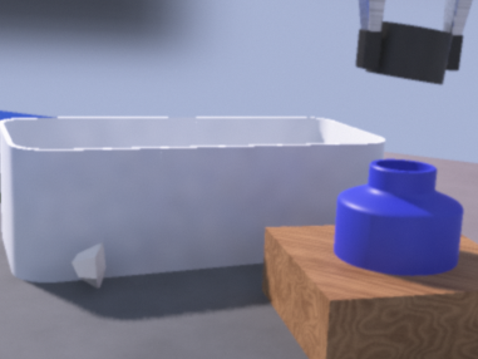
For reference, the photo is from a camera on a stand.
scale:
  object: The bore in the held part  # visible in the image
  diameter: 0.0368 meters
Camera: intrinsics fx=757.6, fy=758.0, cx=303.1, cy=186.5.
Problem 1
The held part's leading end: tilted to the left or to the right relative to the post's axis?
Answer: left

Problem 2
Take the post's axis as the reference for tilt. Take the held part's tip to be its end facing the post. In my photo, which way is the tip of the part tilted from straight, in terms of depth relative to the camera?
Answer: Toward the camera

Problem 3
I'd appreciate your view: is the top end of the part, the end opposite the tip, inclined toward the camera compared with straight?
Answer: No

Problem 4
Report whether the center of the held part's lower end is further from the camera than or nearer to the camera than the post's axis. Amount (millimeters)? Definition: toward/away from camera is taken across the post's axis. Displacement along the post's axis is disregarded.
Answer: Can't tell exactly from this view: somewhere between 15.0 mm nearer and 0.0 mm. I'd look again from closer, or from another side.
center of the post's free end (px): [403, 165]
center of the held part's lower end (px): [403, 78]
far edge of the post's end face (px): [403, 159]
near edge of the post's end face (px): [402, 171]
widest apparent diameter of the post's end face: 65 px
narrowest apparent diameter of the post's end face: 12 px
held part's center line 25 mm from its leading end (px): [413, 28]
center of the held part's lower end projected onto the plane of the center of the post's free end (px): [395, 166]
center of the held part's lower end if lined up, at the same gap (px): [411, 78]
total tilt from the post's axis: 6.9°
